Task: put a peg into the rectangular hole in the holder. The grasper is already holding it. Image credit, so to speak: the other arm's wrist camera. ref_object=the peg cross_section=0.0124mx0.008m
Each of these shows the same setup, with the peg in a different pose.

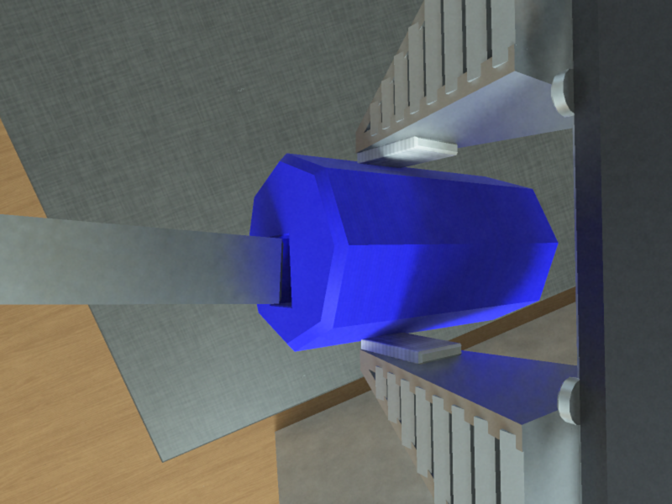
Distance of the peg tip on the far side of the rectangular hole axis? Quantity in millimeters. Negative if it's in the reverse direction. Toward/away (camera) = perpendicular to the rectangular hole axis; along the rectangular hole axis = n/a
0
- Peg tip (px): [274, 271]
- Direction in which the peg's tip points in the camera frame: [0.83, 0.06, 0.56]
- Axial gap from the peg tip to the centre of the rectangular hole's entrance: 1 mm

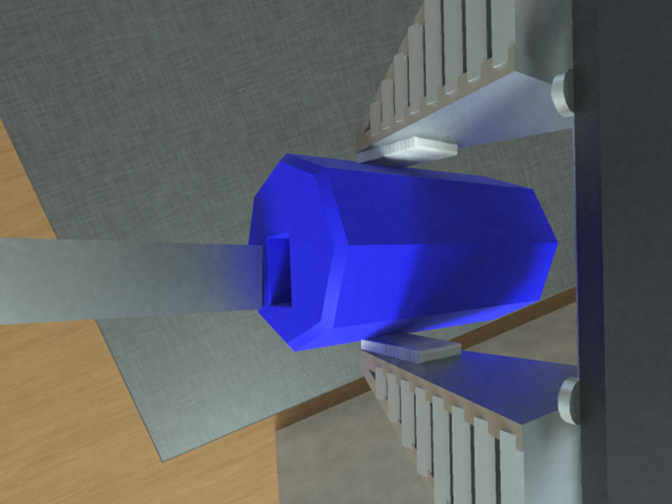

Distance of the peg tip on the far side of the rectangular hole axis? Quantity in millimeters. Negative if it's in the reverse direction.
4
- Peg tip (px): [257, 276]
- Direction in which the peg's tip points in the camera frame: [0.82, 0.02, 0.58]
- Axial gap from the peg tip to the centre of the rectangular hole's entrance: 3 mm

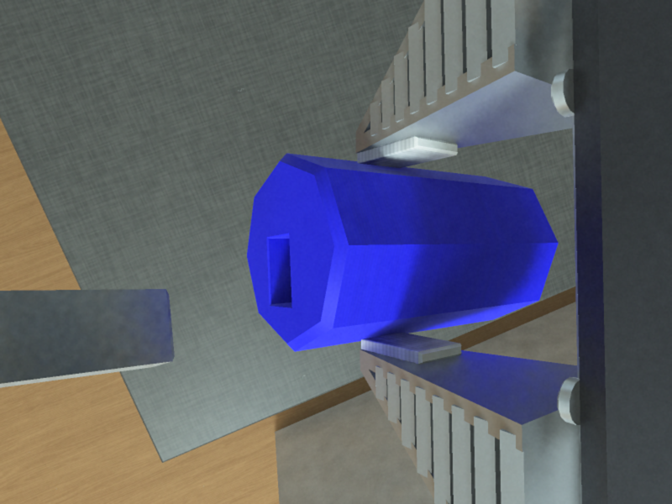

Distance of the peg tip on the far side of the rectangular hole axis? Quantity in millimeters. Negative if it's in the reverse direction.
4
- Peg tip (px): [163, 328]
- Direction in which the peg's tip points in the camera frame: [0.69, 0.05, 0.72]
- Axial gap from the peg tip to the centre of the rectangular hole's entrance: 21 mm

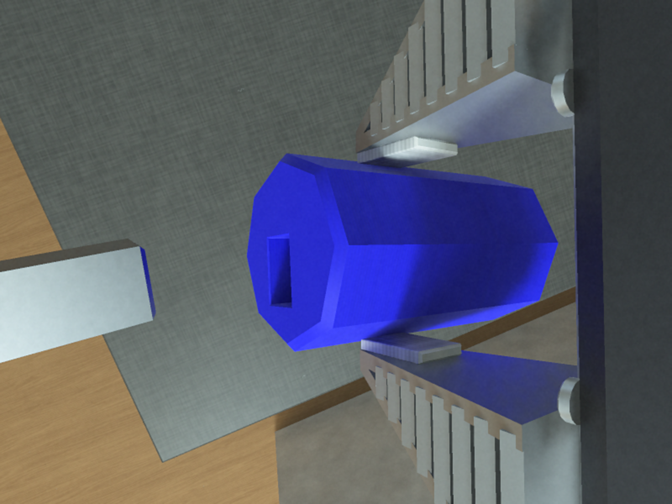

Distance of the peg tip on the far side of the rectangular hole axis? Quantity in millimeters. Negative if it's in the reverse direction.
0
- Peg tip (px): [145, 277]
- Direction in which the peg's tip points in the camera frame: [0.81, -0.20, 0.55]
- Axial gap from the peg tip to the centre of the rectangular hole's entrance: 25 mm

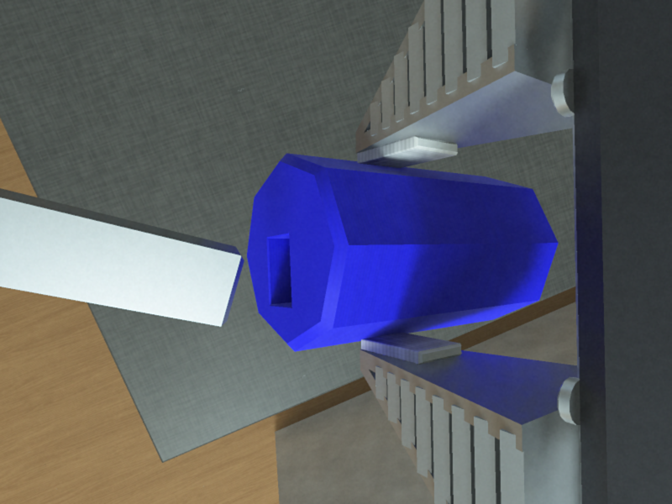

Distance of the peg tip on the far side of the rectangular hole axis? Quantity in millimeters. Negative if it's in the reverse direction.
-5
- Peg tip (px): [233, 286]
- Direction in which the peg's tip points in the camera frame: [0.90, 0.24, 0.36]
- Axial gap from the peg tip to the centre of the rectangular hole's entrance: 12 mm

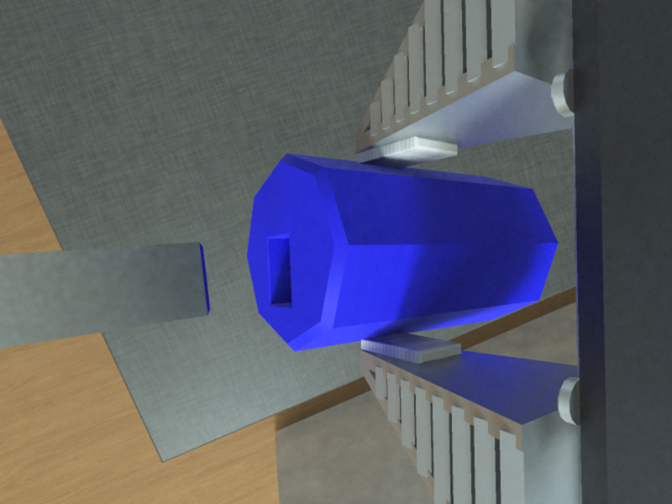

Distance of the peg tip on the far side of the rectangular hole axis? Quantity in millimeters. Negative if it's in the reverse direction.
-1
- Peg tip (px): [200, 279]
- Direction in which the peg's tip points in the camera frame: [0.82, -0.08, 0.57]
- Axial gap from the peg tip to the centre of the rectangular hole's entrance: 16 mm

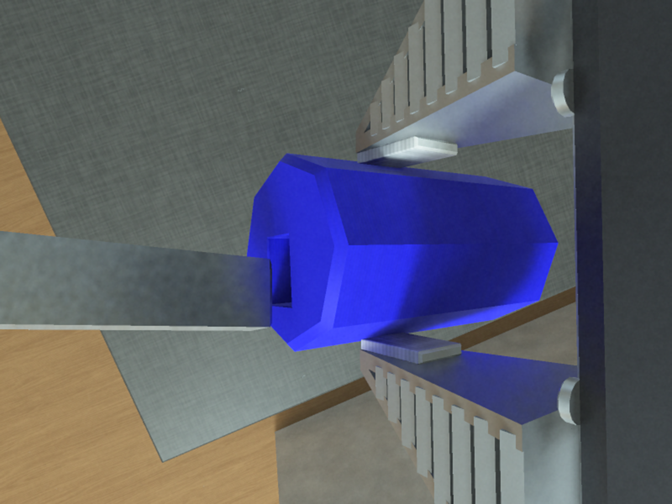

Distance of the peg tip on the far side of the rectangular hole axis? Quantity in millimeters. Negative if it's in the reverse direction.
-2
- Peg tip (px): [264, 295]
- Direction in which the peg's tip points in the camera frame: [0.82, 0.10, 0.56]
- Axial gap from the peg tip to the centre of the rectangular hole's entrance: 4 mm

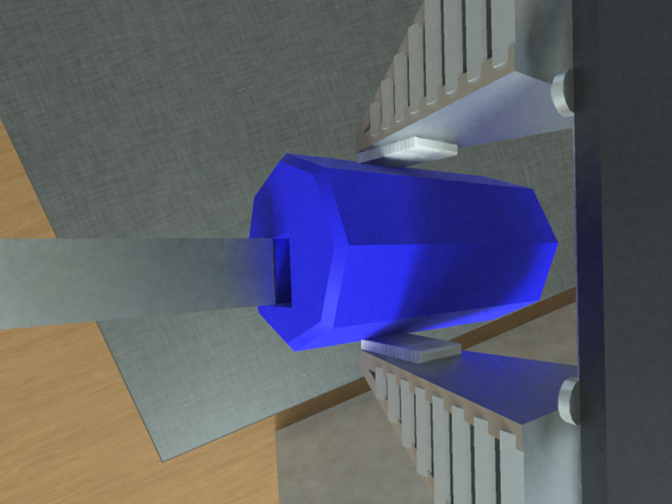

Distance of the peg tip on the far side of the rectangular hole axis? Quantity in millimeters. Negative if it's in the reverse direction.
0
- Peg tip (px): [268, 271]
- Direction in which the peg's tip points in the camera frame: [0.83, -0.02, 0.56]
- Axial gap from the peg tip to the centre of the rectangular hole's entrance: 2 mm
